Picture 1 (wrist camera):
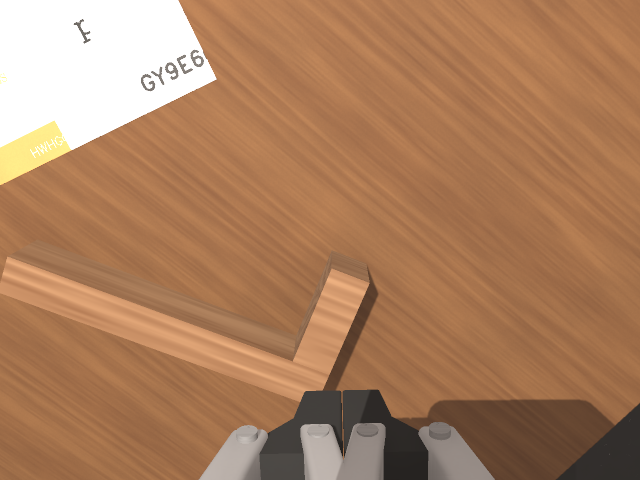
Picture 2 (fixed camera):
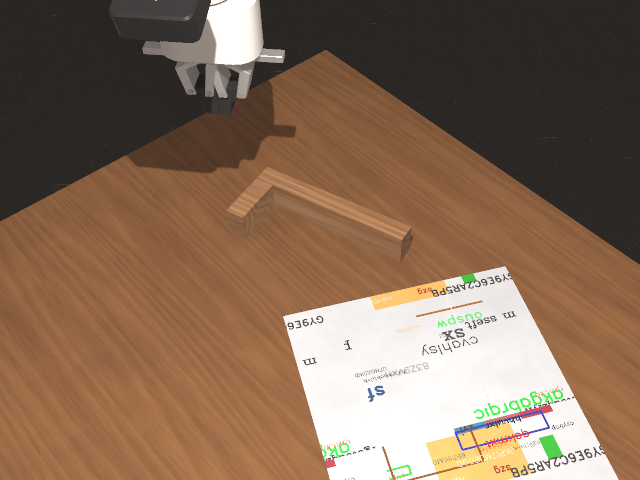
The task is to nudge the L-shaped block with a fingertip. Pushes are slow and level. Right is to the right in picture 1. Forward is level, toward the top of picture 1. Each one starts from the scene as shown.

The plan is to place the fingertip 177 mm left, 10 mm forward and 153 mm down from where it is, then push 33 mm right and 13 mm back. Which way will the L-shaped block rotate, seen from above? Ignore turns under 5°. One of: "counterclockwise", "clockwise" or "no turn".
no turn

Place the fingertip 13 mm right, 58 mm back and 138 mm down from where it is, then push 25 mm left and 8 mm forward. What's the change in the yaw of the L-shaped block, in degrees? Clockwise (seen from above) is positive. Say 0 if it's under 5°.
0

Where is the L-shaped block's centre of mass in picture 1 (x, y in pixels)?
(210, 319)

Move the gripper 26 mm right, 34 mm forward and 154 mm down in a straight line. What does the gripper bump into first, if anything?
Nothing

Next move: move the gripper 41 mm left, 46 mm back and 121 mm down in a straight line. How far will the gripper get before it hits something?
All the way

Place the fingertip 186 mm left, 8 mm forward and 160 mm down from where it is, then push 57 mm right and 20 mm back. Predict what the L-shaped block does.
It slides along with almost no turn.
